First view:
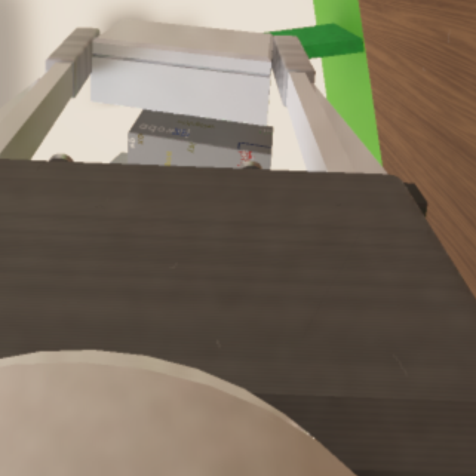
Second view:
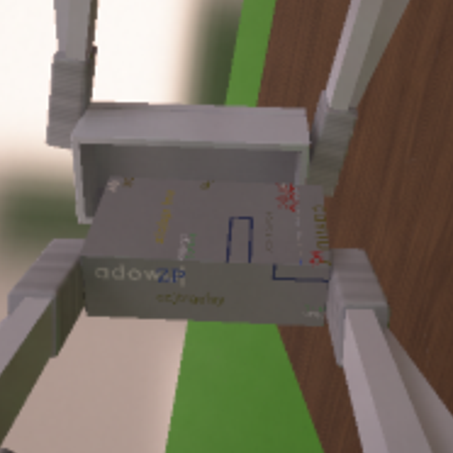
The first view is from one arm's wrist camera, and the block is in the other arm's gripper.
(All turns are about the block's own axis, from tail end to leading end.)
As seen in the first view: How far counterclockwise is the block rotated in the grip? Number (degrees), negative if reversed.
0
